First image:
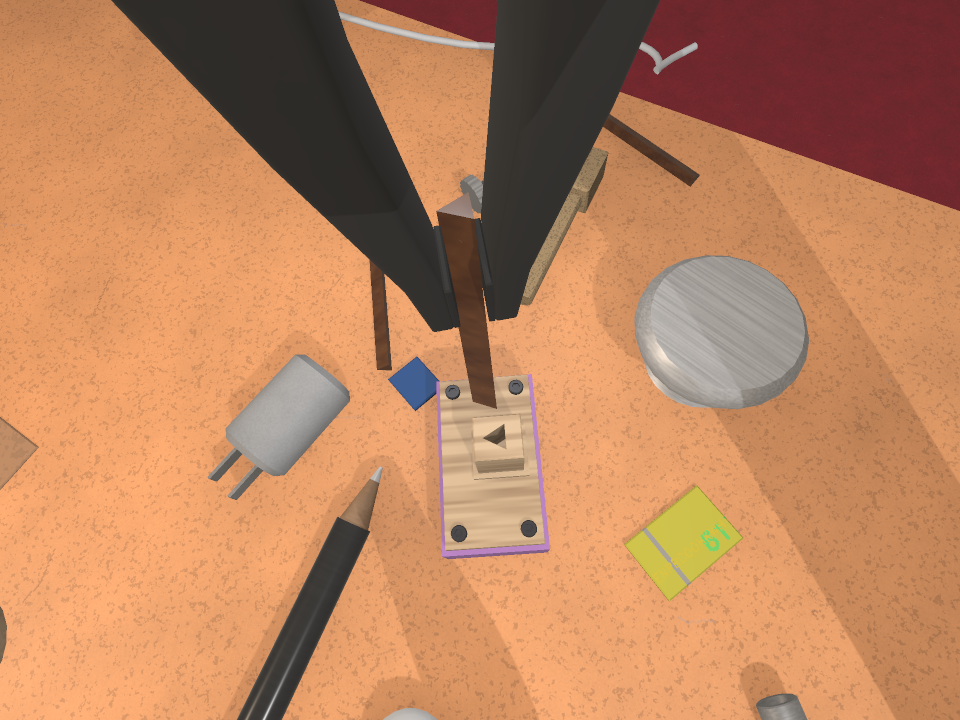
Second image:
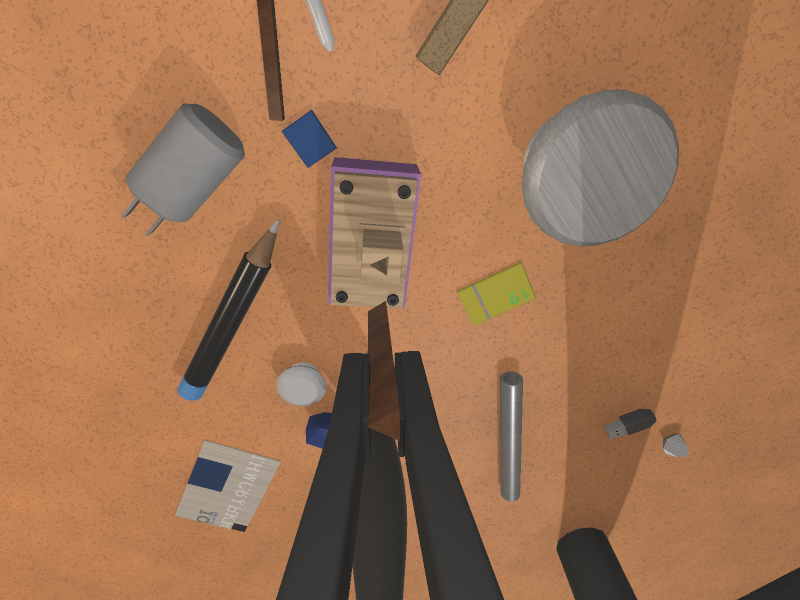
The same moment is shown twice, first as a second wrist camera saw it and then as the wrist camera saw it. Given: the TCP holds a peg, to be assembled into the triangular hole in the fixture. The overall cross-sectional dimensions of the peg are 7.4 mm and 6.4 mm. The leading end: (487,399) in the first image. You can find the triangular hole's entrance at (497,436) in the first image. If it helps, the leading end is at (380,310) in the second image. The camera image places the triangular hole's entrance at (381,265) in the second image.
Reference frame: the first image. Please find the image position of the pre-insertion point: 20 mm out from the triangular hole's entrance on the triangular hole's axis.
(495,421)
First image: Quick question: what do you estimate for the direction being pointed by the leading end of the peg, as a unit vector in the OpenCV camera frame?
[0.08, 0.55, 0.83]
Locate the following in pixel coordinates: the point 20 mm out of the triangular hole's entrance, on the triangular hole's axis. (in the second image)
(383,287)
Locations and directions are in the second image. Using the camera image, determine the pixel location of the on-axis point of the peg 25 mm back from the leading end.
(382,338)
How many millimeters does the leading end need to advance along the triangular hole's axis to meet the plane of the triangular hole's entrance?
40 mm
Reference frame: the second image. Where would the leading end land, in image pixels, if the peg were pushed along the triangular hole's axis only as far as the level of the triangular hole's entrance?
(378,263)
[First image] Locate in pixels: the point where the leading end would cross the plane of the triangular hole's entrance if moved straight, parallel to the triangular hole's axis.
(493,434)
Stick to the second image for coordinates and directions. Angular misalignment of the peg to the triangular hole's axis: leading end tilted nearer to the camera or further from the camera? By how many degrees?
11° further
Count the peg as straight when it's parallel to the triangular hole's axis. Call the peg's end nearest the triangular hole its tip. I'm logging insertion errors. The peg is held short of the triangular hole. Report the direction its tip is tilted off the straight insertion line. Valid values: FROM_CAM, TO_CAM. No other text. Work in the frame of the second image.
FROM_CAM
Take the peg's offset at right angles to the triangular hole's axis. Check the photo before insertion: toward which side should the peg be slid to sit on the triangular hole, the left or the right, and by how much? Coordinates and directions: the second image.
The right, 1 mm
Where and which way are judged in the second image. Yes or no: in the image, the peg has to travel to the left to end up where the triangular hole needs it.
No
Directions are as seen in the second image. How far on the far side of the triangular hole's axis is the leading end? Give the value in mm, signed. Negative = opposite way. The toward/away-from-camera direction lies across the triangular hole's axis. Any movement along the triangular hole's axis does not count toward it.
-1
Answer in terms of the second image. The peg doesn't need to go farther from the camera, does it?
Yes, it does.
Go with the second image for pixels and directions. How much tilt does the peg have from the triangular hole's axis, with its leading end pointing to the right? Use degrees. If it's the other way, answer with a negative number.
-1
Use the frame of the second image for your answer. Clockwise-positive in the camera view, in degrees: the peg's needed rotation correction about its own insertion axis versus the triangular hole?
6°
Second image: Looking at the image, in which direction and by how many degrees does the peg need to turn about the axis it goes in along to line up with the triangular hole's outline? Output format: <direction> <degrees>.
clockwise 6
